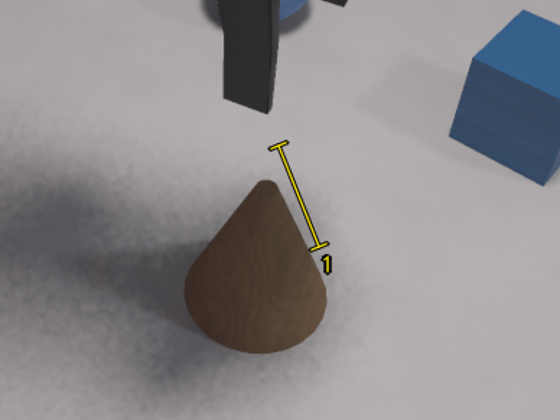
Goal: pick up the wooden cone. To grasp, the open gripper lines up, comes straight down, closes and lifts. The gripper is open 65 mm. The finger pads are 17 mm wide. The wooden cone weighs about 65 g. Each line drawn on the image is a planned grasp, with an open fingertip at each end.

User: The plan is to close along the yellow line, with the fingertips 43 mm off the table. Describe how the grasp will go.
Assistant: A finger catches its edge, and pushes it aside.
